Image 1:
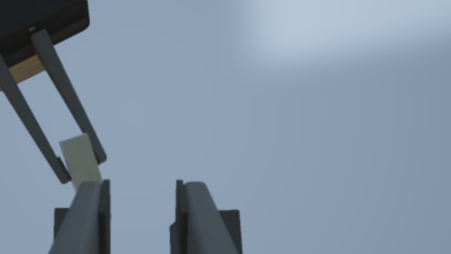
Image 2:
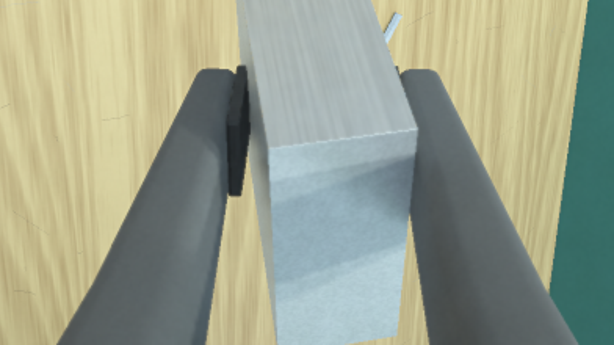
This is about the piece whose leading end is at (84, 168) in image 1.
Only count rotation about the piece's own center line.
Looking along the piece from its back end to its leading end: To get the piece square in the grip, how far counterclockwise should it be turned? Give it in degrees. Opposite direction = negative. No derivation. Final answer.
-10
